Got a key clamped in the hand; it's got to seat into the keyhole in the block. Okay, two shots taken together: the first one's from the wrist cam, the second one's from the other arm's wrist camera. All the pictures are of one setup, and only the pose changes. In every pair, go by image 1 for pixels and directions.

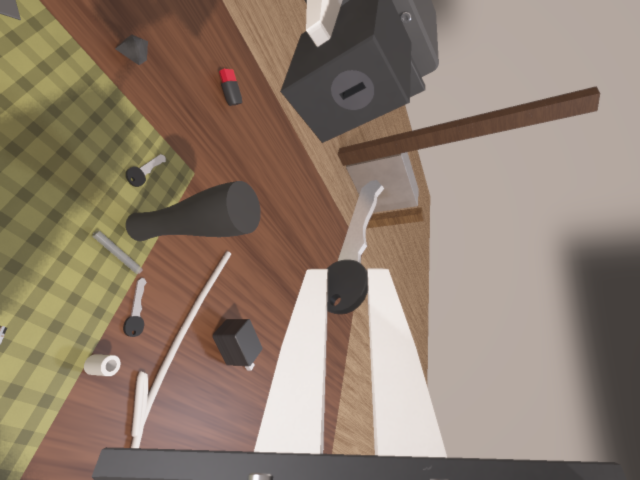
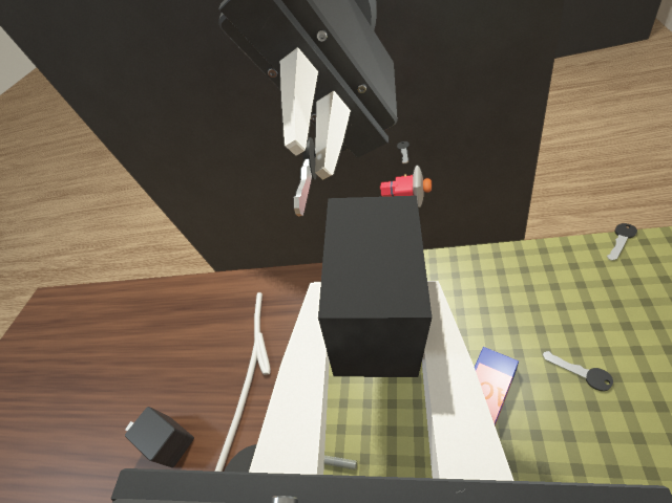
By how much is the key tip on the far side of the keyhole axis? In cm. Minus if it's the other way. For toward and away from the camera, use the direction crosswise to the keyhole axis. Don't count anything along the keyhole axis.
2.6

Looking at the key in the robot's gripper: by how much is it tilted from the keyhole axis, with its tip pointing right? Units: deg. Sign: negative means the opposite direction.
9

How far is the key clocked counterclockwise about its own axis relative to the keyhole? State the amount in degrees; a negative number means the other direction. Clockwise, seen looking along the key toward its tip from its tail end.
-2

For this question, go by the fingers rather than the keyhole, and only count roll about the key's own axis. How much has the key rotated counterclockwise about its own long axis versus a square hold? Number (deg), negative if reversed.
31
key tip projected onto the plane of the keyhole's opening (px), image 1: [377, 154]
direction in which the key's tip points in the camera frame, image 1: [0.30, -0.86, 0.42]

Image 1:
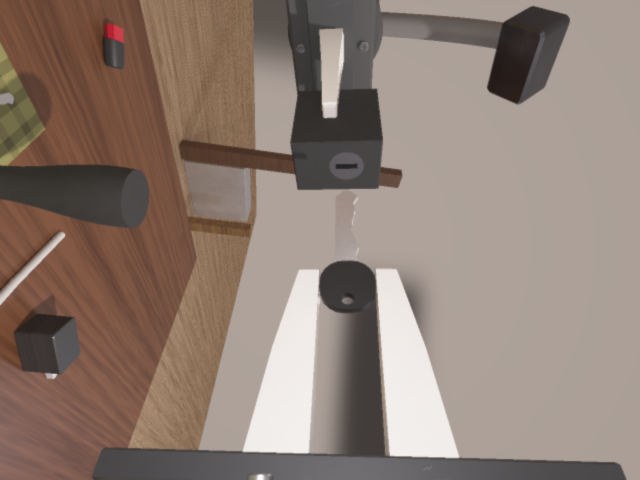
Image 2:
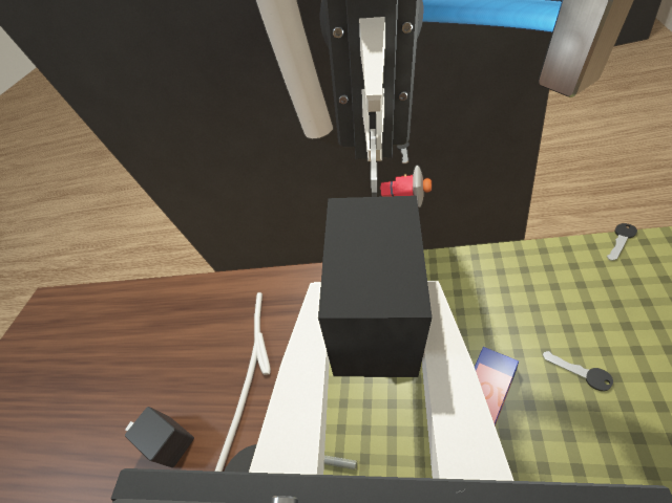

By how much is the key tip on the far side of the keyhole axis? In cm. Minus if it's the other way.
0.0

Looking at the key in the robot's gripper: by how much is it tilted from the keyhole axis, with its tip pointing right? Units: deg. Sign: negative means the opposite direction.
0

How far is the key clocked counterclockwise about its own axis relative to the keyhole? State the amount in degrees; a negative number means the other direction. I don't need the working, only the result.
0

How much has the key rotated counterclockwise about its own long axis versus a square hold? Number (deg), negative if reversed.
0
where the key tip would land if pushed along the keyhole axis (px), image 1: [346, 166]
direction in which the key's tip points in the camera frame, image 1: [0.03, -0.79, 0.62]
